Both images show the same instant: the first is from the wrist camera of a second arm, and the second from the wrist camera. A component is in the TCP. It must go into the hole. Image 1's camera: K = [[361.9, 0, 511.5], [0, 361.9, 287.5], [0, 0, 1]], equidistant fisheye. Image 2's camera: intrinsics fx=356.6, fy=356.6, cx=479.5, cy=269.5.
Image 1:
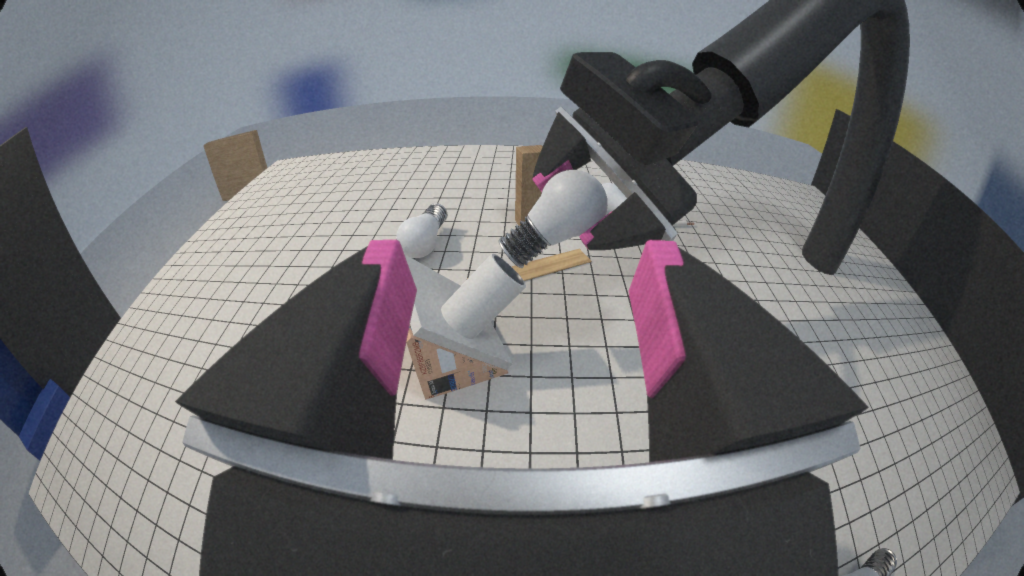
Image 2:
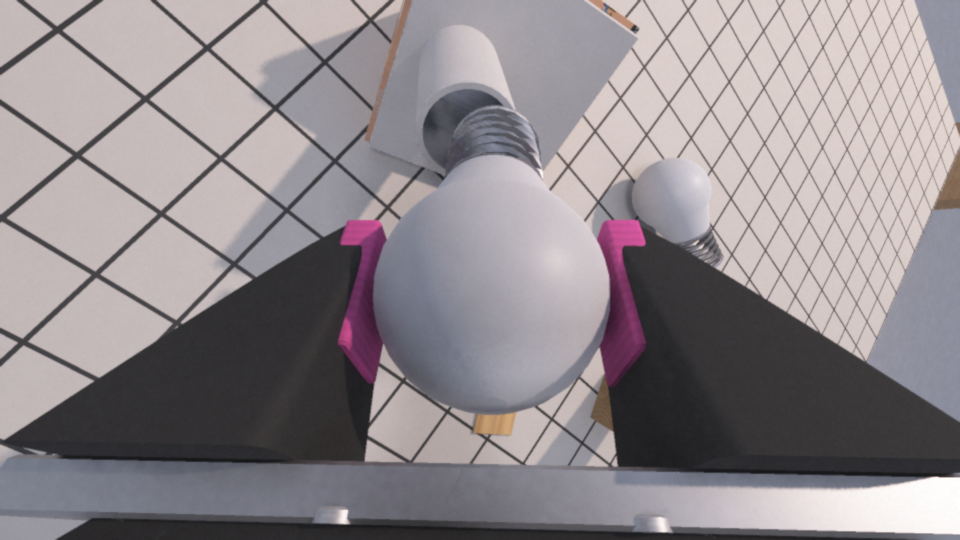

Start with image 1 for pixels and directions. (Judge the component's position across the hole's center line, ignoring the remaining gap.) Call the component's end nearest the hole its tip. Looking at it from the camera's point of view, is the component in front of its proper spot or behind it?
behind
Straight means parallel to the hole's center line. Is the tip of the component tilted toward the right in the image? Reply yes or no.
no
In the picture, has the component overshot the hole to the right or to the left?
It has overshot to the left.
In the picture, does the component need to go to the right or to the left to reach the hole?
It needs to go to the right.
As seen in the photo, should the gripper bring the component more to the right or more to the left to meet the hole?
It should bring it more to the right.
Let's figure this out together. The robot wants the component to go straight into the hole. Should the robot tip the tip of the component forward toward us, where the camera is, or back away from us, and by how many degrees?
Forward toward us, 2.7 degrees.
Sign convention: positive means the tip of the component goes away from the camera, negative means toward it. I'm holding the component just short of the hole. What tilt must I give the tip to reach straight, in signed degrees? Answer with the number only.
-2.7
